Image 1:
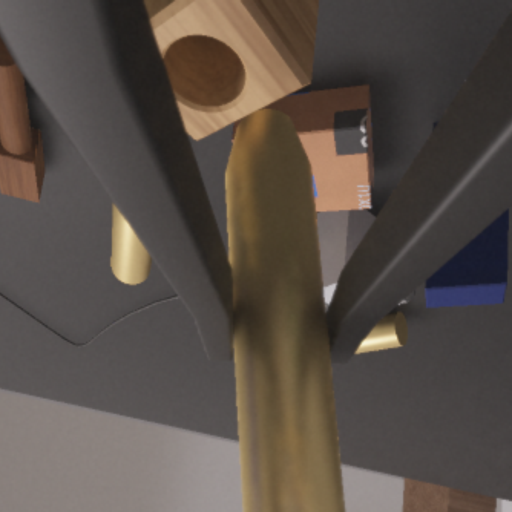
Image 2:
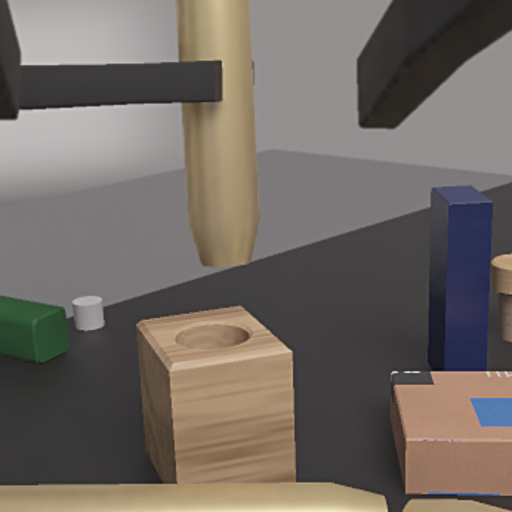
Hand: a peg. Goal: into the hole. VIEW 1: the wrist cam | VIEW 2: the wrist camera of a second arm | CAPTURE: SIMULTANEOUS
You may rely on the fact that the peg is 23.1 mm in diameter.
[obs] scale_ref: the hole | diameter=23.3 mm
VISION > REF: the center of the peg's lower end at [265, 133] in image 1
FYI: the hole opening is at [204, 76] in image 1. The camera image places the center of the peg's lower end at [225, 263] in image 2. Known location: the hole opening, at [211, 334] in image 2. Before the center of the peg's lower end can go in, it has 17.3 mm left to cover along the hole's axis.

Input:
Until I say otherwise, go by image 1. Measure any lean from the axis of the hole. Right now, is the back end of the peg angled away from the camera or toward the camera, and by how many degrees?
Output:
Toward the camera, 5 degrees
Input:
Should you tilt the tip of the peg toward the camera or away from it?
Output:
toward
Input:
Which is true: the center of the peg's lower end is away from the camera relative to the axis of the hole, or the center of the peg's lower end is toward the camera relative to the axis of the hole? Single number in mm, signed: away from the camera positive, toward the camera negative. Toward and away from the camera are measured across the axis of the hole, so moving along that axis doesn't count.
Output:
-3
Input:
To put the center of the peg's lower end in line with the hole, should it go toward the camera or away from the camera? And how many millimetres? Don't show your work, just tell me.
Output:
away, 3 mm
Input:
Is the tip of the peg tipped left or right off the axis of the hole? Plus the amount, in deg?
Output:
left, 9 degrees
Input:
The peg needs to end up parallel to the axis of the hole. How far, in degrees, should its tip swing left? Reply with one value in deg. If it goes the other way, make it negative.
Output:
-9
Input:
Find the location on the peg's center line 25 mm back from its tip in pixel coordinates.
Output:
[271, 212]
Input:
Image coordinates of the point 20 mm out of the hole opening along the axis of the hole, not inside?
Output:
[195, 138]
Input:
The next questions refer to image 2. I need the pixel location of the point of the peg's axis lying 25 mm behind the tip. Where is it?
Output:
[221, 186]
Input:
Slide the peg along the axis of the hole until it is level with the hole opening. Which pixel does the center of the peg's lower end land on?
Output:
[228, 313]
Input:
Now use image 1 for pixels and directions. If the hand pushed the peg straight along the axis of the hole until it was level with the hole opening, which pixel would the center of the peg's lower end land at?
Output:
[271, 79]
